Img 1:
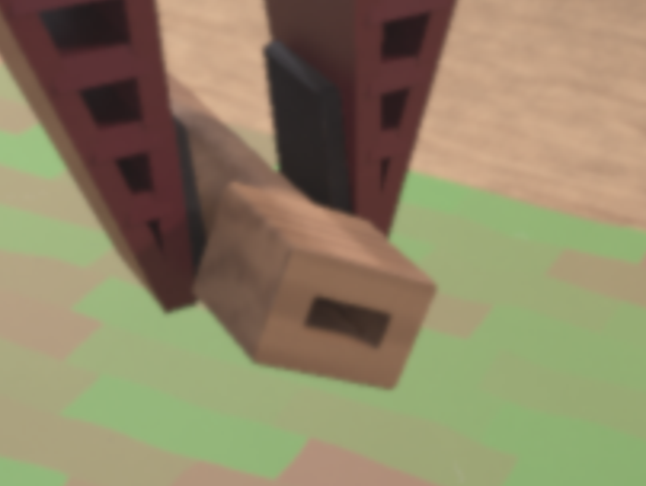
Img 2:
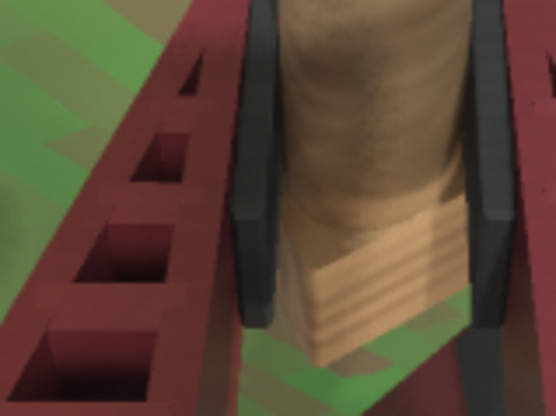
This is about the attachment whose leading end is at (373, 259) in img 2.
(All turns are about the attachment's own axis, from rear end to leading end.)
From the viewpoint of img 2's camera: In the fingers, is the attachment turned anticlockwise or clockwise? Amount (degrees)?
29° anticlockwise

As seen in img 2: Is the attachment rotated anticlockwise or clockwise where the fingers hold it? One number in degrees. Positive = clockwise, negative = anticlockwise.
-29

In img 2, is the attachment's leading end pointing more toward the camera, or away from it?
away
